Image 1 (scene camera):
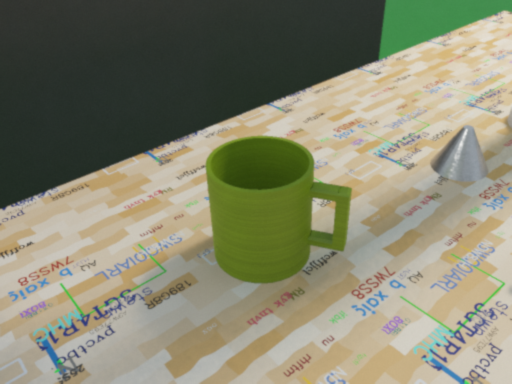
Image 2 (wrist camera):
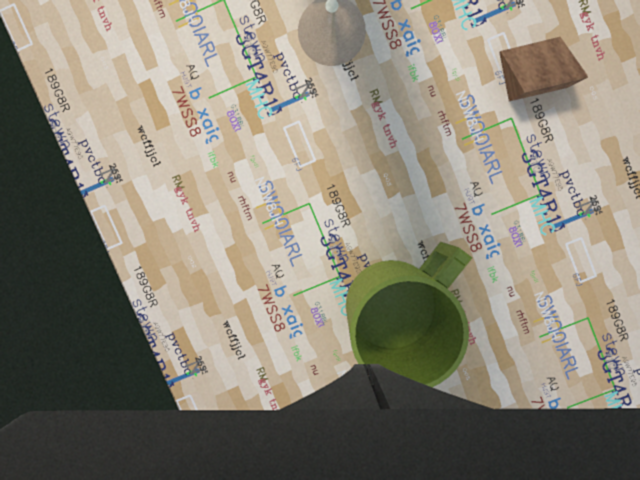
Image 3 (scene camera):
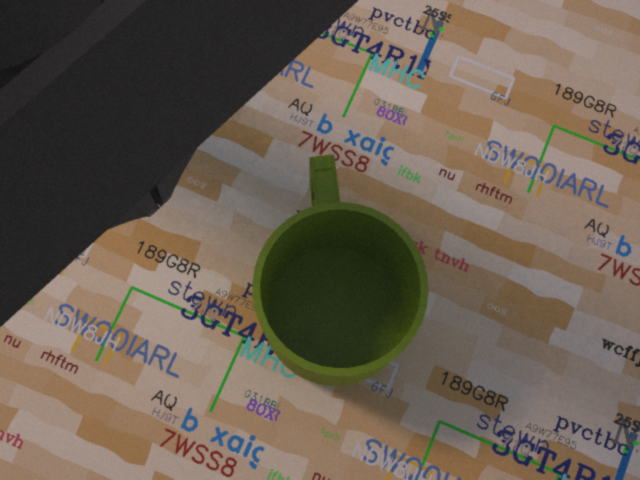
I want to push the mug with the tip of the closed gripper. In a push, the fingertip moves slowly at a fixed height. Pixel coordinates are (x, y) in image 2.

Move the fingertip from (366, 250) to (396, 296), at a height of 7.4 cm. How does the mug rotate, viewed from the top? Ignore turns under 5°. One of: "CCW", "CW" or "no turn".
no turn
